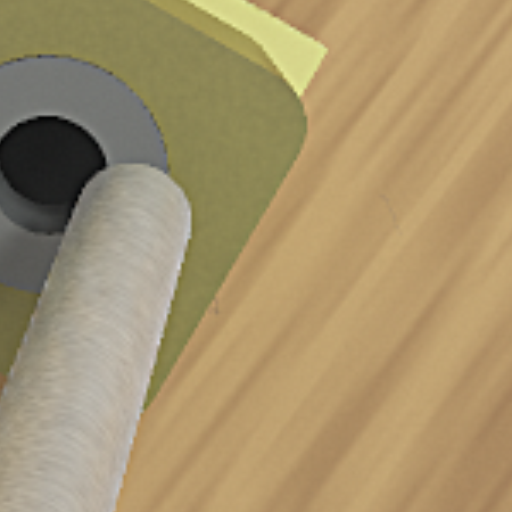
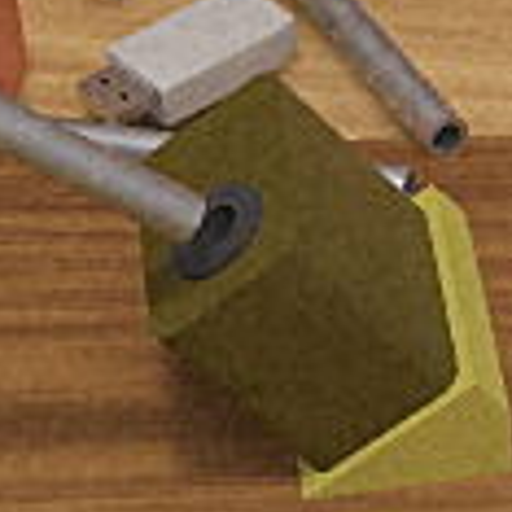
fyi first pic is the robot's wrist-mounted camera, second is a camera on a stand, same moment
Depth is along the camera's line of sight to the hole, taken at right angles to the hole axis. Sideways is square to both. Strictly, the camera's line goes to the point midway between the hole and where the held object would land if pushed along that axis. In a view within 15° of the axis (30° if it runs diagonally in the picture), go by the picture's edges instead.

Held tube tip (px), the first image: [133, 217]
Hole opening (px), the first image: [48, 175]
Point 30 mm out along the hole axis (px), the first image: [41, 231]
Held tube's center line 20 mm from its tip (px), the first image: [100, 318]
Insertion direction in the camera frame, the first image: [0.15, 0.00, 0.99]
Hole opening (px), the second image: [213, 228]
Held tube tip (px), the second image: [189, 219]
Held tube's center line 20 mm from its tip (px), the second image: [85, 166]
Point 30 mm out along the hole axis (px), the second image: [91, 122]
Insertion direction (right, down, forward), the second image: [0.64, 0.55, 0.54]
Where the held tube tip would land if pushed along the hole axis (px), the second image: [224, 249]
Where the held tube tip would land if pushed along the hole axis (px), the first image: [132, 201]

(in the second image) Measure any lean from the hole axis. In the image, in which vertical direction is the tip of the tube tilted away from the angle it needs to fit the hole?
Up

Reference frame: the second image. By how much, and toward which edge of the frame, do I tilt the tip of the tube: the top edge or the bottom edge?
13° toward the bottom edge

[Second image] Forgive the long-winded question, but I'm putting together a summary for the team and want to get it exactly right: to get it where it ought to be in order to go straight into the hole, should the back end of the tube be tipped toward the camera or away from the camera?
Toward

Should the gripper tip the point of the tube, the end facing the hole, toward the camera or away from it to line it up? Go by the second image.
Away from it

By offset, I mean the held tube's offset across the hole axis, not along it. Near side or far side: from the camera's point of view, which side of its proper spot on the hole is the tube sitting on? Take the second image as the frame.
Near side

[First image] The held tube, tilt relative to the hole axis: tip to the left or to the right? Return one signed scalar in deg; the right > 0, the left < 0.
+7
